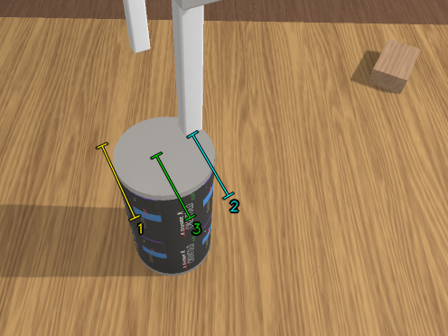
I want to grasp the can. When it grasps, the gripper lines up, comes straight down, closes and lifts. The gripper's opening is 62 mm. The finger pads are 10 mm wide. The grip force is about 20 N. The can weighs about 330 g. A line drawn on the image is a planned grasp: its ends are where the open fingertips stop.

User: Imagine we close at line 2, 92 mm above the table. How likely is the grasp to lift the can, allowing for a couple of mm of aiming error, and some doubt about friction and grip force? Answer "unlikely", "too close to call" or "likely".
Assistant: unlikely
